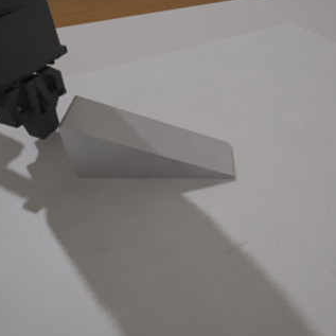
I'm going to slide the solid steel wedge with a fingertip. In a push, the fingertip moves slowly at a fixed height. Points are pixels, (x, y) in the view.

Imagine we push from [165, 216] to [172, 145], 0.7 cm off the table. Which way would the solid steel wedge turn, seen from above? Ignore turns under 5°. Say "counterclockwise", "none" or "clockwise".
counterclockwise
